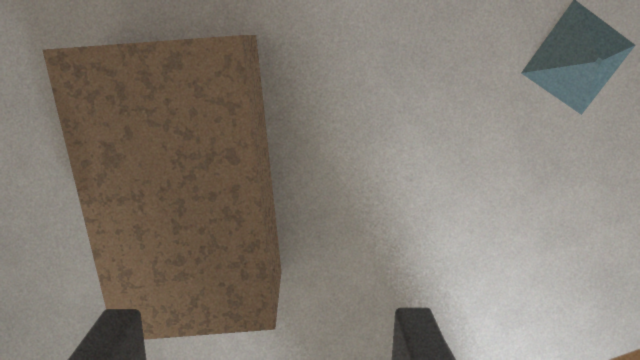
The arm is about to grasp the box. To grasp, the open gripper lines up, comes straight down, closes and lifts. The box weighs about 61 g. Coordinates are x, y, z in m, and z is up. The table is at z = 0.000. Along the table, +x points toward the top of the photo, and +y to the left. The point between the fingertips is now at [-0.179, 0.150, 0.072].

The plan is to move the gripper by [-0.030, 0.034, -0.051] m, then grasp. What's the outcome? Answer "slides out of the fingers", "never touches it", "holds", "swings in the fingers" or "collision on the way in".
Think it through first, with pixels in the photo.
Open fingertips: [110, 323] and [283, 322]
Their height above the table: 0.020 m
Way in: clear.
The fingers overlap it by 0.022 m from their tips.
They meet a corner or a slope.
That's too steep for friction to hold.
Answer: slides out of the fingers

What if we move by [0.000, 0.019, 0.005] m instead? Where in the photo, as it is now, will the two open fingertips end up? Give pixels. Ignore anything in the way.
[65, 354] and [325, 352]

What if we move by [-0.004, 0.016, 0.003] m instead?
[82, 359] and [335, 357]

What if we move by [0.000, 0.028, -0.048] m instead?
[113, 261] and [298, 260]
